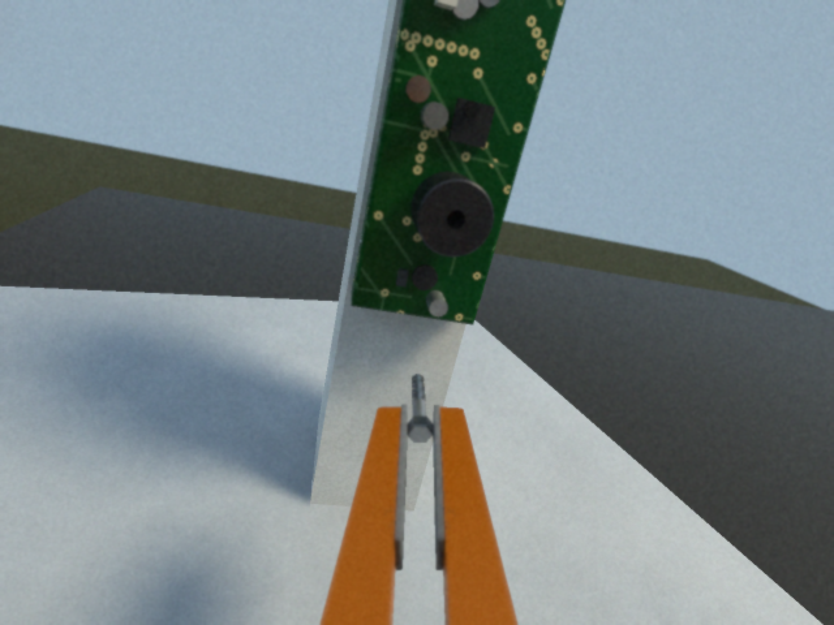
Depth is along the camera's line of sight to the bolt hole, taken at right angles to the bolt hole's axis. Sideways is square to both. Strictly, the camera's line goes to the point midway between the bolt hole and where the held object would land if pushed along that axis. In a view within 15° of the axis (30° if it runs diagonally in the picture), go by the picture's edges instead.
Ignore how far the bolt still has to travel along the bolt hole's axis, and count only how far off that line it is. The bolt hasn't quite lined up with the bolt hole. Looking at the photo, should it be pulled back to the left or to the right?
It should be pulled back to the right.

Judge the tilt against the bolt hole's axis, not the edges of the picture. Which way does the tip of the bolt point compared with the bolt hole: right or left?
Right

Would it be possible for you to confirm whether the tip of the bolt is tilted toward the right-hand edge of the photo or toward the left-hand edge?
It is tilted toward the right-hand edge.

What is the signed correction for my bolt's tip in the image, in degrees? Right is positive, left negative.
-7°

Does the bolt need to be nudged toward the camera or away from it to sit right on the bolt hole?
Toward it

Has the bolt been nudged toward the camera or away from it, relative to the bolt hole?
Away from it

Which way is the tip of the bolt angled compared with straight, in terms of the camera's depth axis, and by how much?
Toward the camera, 4°

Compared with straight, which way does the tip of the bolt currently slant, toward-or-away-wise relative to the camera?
Toward the camera
